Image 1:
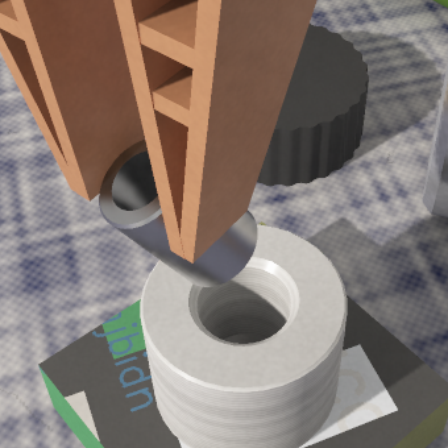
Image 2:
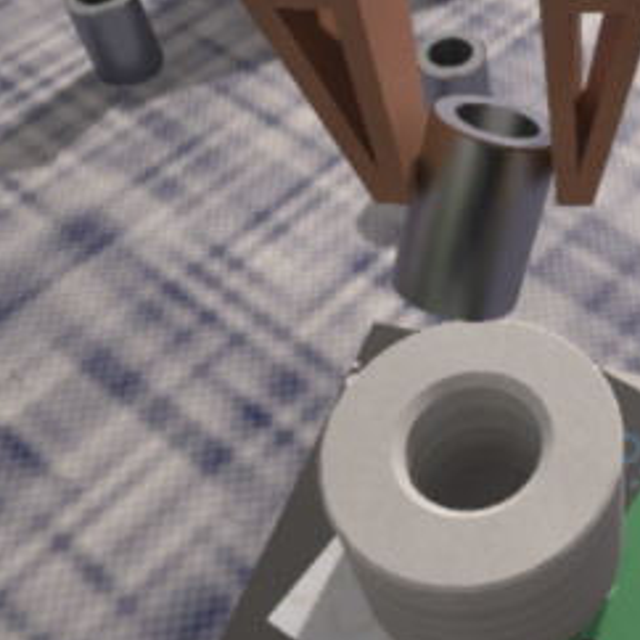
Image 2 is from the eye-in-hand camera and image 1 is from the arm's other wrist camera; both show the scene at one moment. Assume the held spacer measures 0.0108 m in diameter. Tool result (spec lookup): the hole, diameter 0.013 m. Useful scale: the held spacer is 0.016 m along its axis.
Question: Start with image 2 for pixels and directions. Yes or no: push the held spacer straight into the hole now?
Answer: No. Swing the held spacer's rear end 22 degrees left and 21 degrees towards the camera, pivoting on its lower end. Shift the held spacer 1.1 mm left and 5.1 mm towards the camera. Then push it straight in.
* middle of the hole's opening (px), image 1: [244, 299]
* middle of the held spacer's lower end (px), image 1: [217, 244]
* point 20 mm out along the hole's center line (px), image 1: [241, 197]
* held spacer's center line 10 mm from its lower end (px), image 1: [169, 205]
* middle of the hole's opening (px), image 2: [472, 440]
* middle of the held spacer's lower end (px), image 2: [454, 287]
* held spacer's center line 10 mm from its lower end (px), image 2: [482, 182]
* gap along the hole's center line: 16.7 mm
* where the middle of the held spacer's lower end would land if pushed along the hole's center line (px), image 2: [474, 392]
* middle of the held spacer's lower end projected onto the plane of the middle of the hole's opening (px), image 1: [222, 325]
